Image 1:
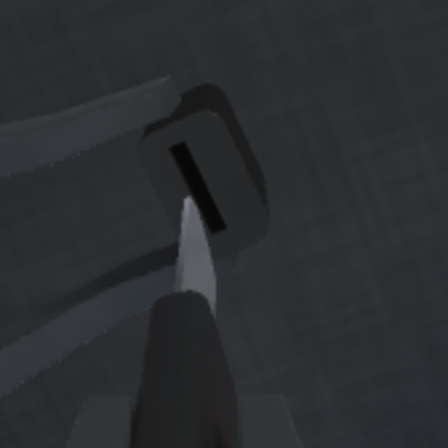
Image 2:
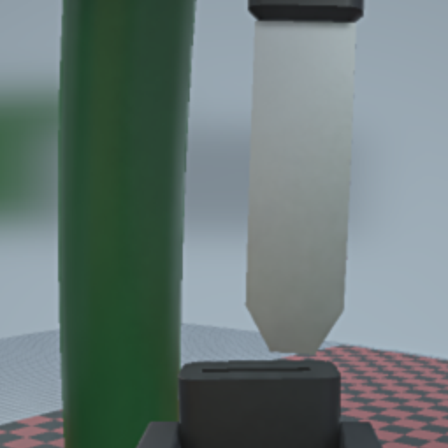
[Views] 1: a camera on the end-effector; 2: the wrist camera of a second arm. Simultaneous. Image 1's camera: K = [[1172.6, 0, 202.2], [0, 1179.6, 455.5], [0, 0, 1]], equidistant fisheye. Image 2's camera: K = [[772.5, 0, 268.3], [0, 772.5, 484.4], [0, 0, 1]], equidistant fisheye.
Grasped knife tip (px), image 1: [201, 226]
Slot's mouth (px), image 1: [198, 188]
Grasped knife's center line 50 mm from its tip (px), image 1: [195, 327]
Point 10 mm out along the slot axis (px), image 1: [196, 201]
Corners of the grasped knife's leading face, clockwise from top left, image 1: [194, 208], [197, 207], [208, 244], [205, 245]
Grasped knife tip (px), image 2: [292, 353]
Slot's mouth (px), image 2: [256, 369]
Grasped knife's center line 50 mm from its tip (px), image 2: [303, 64]
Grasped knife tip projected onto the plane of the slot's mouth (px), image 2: [292, 371]
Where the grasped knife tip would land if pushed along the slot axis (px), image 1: [201, 222]
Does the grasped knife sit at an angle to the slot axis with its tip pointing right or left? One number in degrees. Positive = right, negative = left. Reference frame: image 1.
-0.2
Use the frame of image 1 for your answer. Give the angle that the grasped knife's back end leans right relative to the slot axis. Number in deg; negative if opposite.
0.2
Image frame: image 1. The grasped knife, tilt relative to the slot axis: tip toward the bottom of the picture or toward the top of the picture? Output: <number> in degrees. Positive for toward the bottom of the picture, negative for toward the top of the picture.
-2.3
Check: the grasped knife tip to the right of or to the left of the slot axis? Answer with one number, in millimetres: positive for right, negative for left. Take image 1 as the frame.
0.7
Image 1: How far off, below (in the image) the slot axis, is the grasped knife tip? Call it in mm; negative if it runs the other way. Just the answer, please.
6.7
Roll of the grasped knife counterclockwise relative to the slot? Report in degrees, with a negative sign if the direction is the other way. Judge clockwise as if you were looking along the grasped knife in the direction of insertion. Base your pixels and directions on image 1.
-9.3
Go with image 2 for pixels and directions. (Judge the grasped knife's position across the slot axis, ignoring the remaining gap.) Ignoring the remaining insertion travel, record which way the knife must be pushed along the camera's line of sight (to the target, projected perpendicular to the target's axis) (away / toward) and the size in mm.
Away, 2.0 mm
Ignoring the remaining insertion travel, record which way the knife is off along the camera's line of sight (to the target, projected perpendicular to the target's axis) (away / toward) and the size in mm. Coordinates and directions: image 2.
Toward, 2.0 mm
